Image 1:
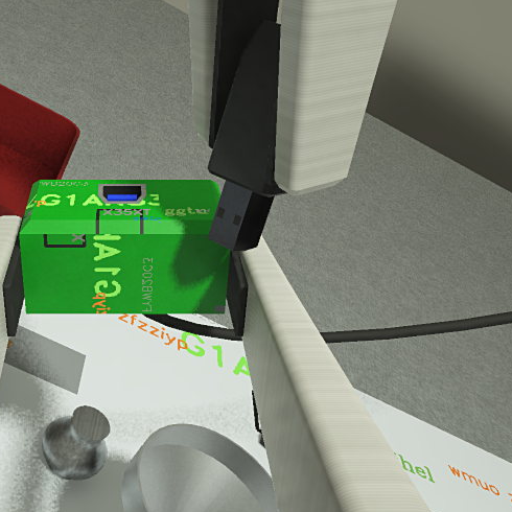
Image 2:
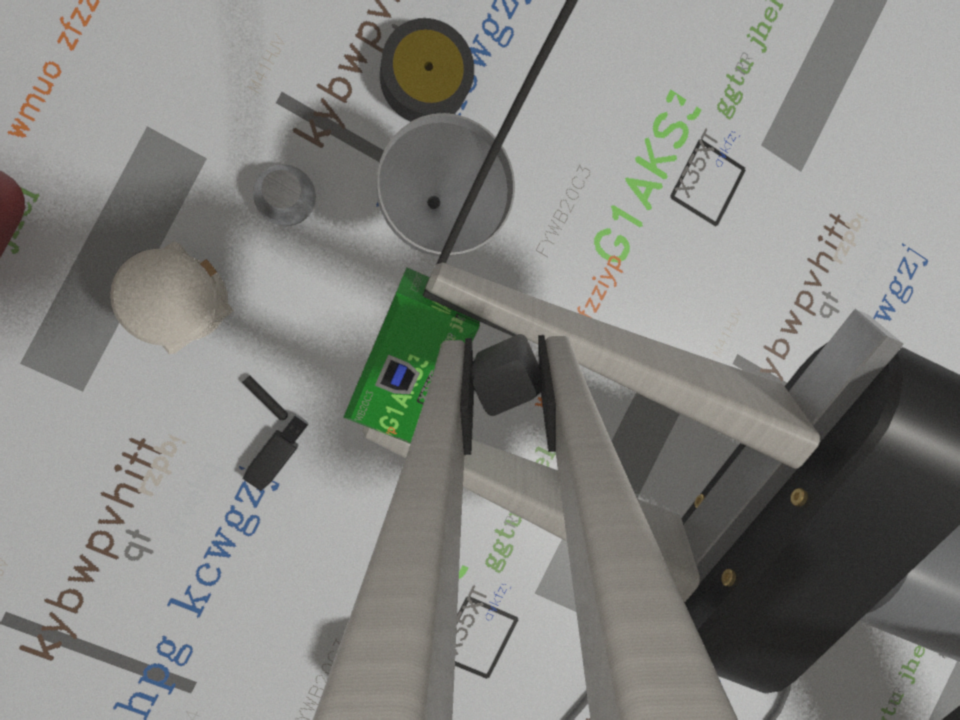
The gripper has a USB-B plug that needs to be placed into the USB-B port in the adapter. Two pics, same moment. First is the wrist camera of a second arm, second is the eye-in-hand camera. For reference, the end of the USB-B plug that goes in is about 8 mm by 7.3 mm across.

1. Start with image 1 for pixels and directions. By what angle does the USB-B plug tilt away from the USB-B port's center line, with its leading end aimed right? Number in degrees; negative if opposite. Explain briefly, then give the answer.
Leading end at (229, 242)
20 mm back along its center line: (263, 139)
If it were straight, that would be at (238, 141)
The difference has a component of 26.9 px right
At about 5.8 px/mm, that's 26.9 / 5.8 = 4.6 mm
Its back end leans asin(4.6 / 20) = 13° that way, so its leading end points left
Answer: -13
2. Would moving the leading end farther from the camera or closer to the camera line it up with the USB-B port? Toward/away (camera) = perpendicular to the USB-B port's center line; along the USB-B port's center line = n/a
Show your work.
Image 1: leading end at (229, 242), USB-B port at (122, 193)
Image 2: leading end at (508, 353), USB-B port at (398, 377)
Let g be the gap along the axis, d the offset away from image 1's camera, and s the offset to the right in image 1
s ≈ 21.9 mm
In image 1 it looks -9.1 mm out along the axis: 0.9 g + 0.43 d - 0.03 s = -9.1
In image 2 it looks 25.9 mm across the axis (right is positive): -0.98 d + 0.19 s = 25.9
Solving: g = 1.2 mm, d = -22.2 mm
Answer: Farther
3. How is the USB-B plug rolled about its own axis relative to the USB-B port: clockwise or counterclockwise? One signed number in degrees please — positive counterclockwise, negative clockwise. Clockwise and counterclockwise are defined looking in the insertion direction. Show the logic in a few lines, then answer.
Across its leading end, its midline runs from (211, 233) to (247, 251)
Matched to the USB-B port, that would run from (208, 237) to (249, 247)
So it's rolled about 40° clockwise
Answer: -40
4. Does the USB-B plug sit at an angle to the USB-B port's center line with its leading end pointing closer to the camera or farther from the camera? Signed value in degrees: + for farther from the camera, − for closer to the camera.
-10
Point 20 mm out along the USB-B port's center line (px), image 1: (121, 104)
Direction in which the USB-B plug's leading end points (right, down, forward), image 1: [-0.24, 0.91, 0.35]
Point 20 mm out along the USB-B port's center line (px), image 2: (386, 416)
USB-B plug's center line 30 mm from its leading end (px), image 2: (505, 378)
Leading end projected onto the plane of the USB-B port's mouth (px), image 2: (508, 351)
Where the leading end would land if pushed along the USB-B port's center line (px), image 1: (228, 248)
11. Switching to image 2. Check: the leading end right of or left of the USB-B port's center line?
Right
